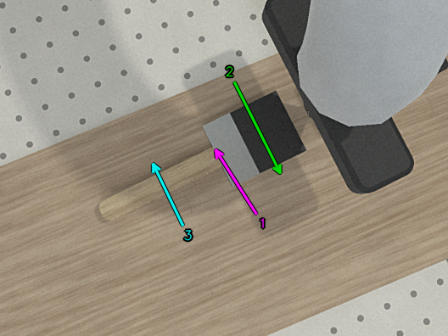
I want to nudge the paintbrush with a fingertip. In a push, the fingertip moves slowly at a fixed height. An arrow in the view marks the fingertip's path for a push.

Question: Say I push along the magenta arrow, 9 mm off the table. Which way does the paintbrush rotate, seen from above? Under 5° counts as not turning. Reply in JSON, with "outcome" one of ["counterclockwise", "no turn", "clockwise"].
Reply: {"outcome": "no turn"}
